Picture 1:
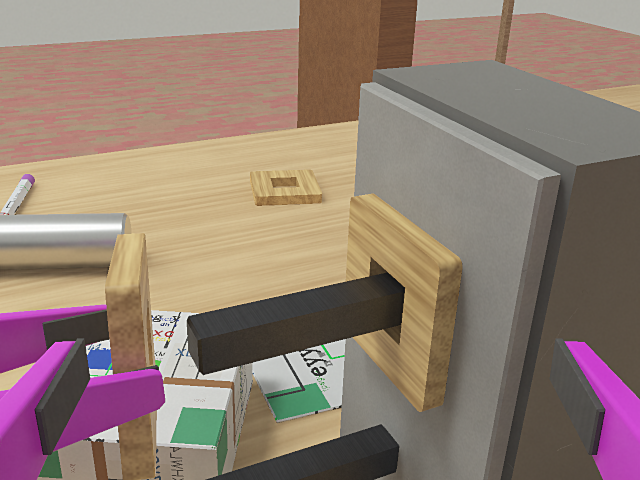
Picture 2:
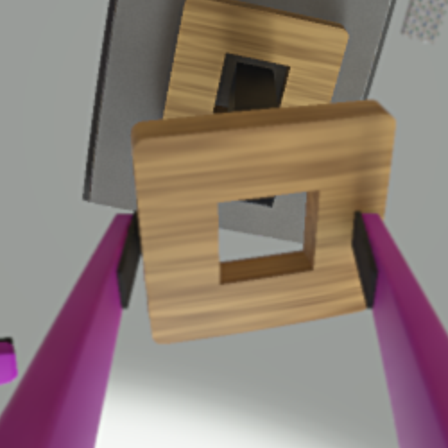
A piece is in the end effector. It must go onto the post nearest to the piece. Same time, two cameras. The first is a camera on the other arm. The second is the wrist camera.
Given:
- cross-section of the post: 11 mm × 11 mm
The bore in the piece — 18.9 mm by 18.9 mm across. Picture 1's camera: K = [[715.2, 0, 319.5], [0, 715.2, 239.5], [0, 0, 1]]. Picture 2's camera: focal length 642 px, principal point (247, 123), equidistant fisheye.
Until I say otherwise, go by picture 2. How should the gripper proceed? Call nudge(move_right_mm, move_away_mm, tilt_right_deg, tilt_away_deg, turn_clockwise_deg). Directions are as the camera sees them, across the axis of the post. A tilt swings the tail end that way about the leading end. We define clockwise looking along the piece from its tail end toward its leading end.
nudge(-1.2, -2.4, -13, -3, 12)
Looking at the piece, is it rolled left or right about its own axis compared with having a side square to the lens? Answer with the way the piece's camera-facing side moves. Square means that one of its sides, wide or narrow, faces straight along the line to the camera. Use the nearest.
Right
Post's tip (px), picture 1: (192, 346)
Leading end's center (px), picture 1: (149, 345)
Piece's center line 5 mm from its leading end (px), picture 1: (129, 347)
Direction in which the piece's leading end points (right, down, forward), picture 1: [0.98, -0.06, 0.20]
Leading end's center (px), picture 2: (259, 218)
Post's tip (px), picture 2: (252, 182)
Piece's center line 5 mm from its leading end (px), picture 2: (265, 232)
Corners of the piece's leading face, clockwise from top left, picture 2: (129, 121), (381, 97), (358, 289), (149, 322)
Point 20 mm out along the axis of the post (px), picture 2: (253, 235)
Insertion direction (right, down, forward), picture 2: [0.00, -0.39, 0.92]
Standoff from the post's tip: 10.2 mm
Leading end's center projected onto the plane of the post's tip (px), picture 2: (258, 192)
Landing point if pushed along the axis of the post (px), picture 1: (190, 335)
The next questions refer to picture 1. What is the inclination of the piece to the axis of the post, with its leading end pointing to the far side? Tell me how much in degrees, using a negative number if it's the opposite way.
-11
